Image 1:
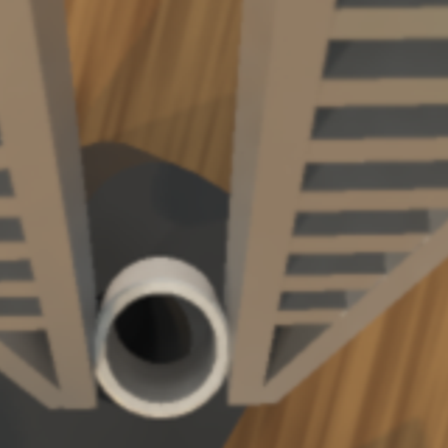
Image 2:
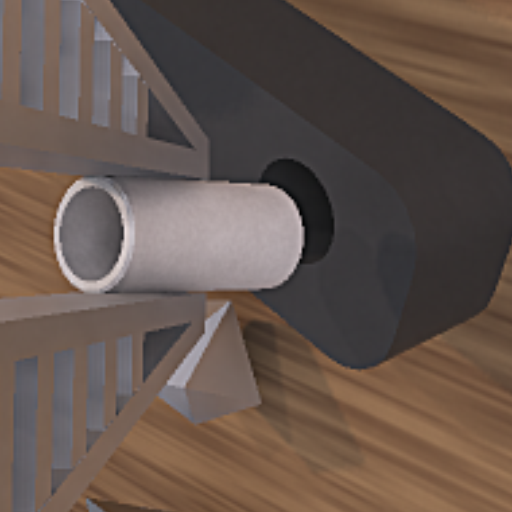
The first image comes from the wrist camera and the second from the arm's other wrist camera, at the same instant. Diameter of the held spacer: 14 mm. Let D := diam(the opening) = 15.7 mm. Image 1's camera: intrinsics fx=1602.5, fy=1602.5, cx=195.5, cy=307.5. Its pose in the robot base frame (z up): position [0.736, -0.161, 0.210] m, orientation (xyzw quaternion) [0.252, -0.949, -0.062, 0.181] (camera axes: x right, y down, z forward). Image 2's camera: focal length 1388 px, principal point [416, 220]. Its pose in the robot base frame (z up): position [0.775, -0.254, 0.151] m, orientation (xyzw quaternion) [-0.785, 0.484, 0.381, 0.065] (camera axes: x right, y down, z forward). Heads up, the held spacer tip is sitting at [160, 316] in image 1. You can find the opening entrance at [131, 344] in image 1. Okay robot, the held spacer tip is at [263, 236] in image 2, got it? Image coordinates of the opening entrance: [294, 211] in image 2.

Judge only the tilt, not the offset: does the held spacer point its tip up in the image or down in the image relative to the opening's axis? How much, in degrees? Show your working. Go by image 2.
Tip at [263, 236]
20 mm back along its center line: [153, 235]
If it were straight, that would be at [144, 281]
The difference has a component of 40.0 px up in the image
At about 8.12 px/mm, that's 40.0 / 8.12 = 4.9 mm
Its back end leans asin(4.9 / 20) = 14° that way, so its tip points down in the image
=> 14° down
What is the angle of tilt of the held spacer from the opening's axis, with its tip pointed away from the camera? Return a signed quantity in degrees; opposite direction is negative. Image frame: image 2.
11
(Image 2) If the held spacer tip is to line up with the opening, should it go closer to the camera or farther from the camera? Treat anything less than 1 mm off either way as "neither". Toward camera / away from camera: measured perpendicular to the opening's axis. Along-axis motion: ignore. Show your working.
Image 2: tip at [263, 236], opening at [294, 211]
Image 1: tip at [160, 316], opening at [131, 344]
Let g be the gap along the axis, d the offset away from image 2's camera, and s the offset downward in image 2
s ≈ 1.8 mm
In image 2 it looks 5.1 mm out along the axis: 0.77 g + 0.64 d = 5.1
In image 1 it looks -4.7 mm across the axis (down is positive): 0.55 d - 0.84 s = -4.7
Solving: g = 11.4 mm, d = -5.8 mm
=> farther
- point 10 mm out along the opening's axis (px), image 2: [242, 230]
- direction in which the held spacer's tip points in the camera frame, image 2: [0.59, 0.02, 0.81]
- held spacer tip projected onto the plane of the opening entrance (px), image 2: [324, 214]
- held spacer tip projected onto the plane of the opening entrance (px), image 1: [133, 297]
